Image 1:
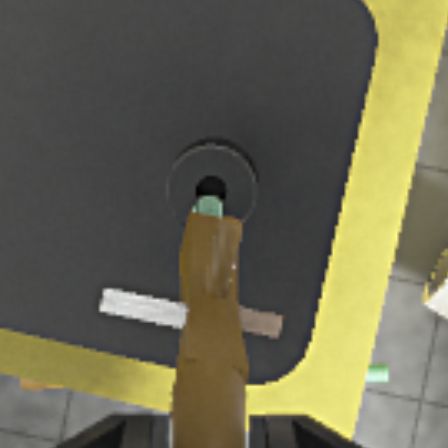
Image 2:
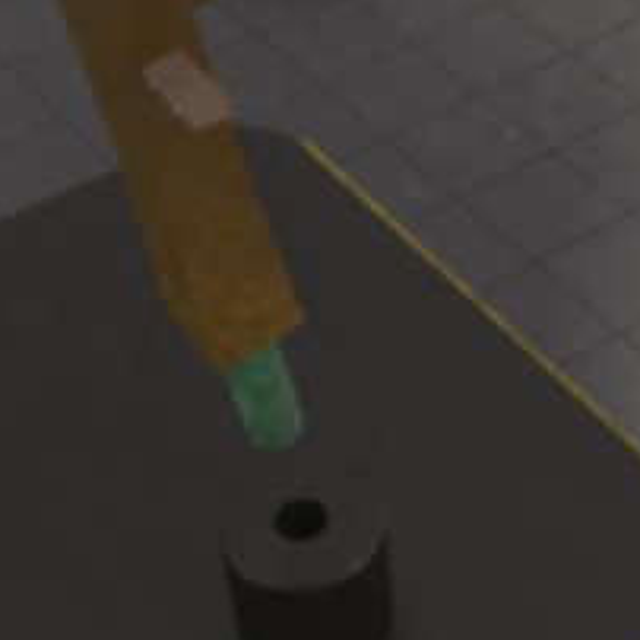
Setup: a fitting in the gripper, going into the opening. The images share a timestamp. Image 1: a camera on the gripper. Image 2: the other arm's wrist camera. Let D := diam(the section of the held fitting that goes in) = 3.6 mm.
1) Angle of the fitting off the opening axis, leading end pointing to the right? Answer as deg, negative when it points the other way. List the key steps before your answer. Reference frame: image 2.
Leading end at (276, 426)
30 mm back along its center line: (159, 102)
If it were straight, that would be at (218, 42)
The difference has a component of 65.6 px to the left
At about 19.14 px/mm, that's 65.6 / 19.14 = 3.4 mm
Its tail end leans asin(3.4 / 30) = 7° that way, so its leading end points to the right
Answer: 7
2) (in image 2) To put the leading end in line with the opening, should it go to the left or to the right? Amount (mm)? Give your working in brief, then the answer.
Leading end at (276, 426), opening at (301, 519)
Gap along the axis ≈ 10.7 mm
Pushed straight in, it lands at (291, 528)
Its miss has a component of 11.0 px to the left
Scale that way ≈ 14.07 px/mm
Offset = 11.0 / 14.07 = 0.8 mm
Answer: right, 0.8 mm
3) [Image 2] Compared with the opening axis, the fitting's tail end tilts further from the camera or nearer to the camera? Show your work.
If it were straight, the fitting would be seen about 44° from end-on
It's seen about 36° from end-on
Its tail end leans 44 - 36 = 8° nearer to the camera, so its leading end points further from the camera
Answer: nearer
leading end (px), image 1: (209, 209)
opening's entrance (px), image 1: (211, 190)
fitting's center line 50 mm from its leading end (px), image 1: (209, 373)
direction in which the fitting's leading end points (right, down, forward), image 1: [0.00, -0.19, 0.98]
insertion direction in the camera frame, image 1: [0.03, -0.02, 1.00]
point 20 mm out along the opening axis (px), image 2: (272, 314)
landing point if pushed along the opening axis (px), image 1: (211, 198)
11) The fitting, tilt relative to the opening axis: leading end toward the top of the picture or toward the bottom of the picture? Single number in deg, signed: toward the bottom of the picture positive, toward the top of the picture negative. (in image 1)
-10
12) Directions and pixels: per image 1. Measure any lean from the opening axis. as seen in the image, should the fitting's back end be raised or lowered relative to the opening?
it should be raised.
